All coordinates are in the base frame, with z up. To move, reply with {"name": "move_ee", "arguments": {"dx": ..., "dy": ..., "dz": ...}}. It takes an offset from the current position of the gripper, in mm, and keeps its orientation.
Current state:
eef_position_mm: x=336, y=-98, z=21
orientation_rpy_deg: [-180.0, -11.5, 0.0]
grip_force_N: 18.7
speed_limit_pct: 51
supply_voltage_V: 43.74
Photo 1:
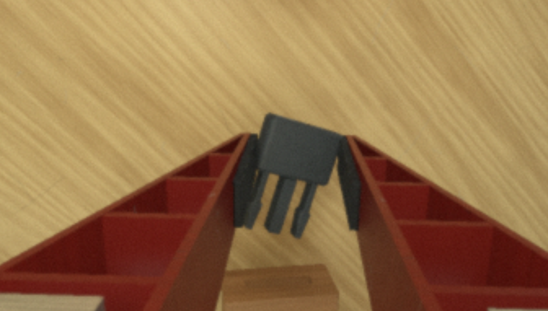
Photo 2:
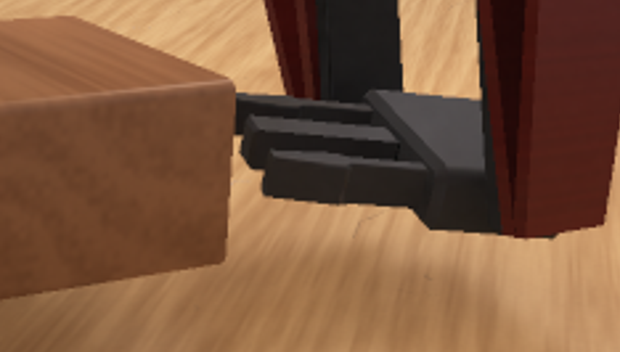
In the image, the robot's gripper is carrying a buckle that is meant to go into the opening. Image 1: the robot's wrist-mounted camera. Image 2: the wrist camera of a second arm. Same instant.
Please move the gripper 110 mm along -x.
{"name": "move_ee", "arguments": {"dx": -110, "dy": 0, "dz": 0}}
